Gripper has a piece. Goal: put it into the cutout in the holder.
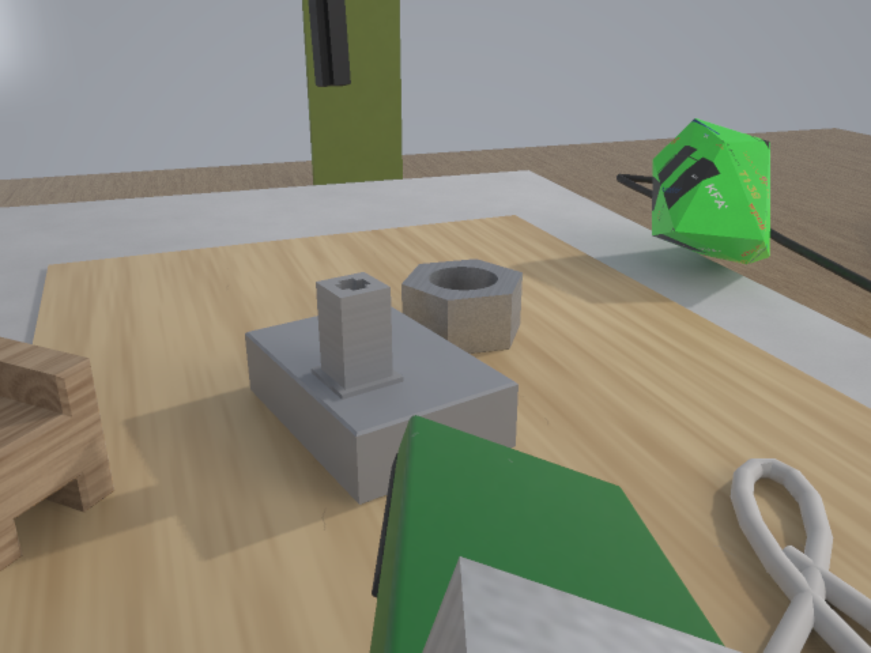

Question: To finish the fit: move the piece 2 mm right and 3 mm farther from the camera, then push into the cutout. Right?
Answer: Not yet. Swing the piece's top 3° closer to the camera, pivoting on its tip. Twist it 2° clockwise, as seen from its top. Then make that move, and guide it straight in.

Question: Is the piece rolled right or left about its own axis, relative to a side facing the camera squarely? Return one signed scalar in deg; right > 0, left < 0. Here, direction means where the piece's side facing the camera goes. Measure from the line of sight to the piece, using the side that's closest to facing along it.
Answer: 28
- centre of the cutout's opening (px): (352, 284)
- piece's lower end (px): (333, 85)
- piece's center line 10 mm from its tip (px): (329, 37)
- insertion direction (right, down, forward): [0.00, 0.92, 0.39]
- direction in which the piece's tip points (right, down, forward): [0.04, 0.94, 0.34]
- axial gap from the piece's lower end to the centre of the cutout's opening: 48 mm
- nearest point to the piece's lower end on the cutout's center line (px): (343, 84)
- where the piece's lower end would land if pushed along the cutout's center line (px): (343, 288)
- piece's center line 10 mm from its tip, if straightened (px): (331, 37)
